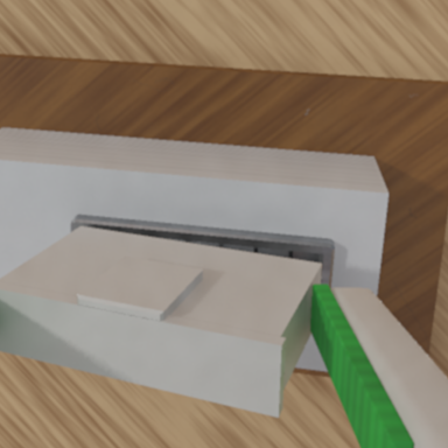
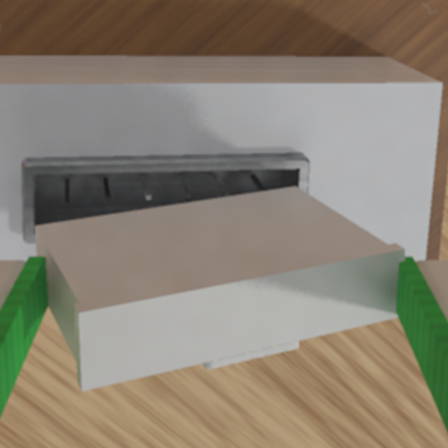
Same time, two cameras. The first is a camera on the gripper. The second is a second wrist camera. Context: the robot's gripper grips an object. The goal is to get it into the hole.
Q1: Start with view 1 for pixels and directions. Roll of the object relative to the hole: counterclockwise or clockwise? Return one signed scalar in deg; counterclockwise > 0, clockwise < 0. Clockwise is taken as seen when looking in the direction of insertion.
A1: 2

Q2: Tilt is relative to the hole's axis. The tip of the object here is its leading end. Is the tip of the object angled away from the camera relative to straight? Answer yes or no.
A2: no

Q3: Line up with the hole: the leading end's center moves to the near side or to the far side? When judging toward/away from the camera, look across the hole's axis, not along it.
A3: Far side

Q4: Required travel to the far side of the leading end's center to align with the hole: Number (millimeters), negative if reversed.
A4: 2

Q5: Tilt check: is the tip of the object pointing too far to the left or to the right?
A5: right

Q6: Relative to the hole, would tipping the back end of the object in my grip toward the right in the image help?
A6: Yes
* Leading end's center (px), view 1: [193, 268]
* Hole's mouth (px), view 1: [197, 267]
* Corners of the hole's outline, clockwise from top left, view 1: [79, 229], [323, 254], [318, 307], [78, 280]
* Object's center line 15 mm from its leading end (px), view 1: [155, 308]
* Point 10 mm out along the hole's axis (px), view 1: [188, 293]
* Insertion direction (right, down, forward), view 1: [0.18, -0.23, 0.96]
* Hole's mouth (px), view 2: [169, 200]
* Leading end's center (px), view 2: [173, 232]
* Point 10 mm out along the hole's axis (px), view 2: [178, 225]
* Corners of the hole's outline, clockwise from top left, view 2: [33, 174], [300, 168], [296, 225], [33, 234]
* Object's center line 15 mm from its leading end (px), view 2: [215, 274]
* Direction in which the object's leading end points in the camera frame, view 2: [-0.40, -0.21, 0.89]
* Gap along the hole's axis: 6 mm
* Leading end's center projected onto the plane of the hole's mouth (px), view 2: [168, 216]
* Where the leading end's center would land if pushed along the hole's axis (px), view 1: [198, 253]
